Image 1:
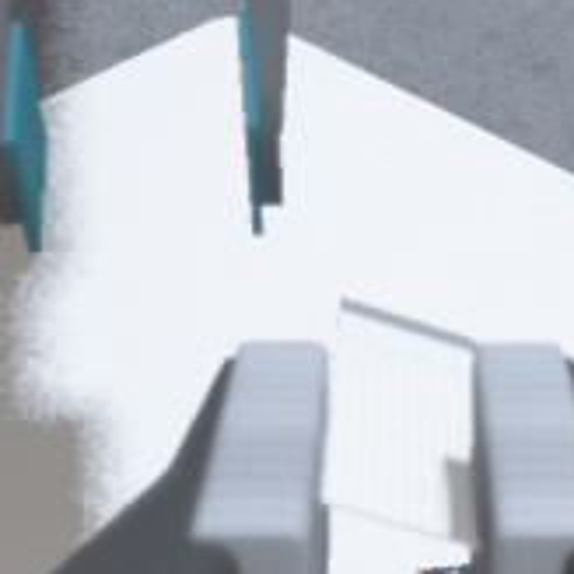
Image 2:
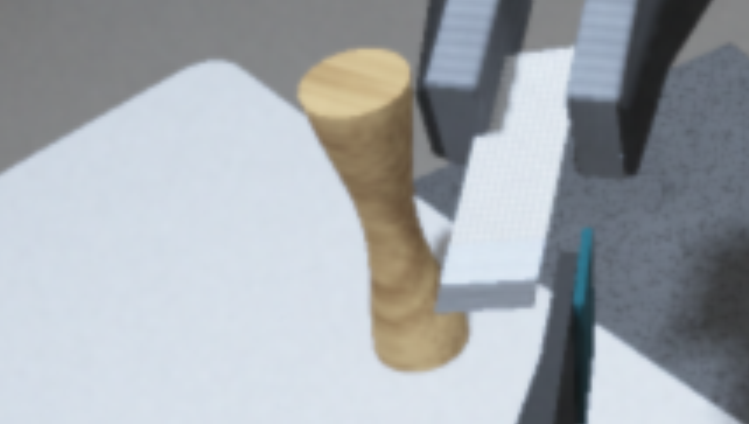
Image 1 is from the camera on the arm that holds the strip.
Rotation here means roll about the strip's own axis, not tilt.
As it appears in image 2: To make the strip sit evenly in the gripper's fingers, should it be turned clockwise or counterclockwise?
Clockwise
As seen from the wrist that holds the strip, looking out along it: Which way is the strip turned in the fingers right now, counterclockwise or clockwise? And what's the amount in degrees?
19° clockwise
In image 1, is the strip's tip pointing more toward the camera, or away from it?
Away
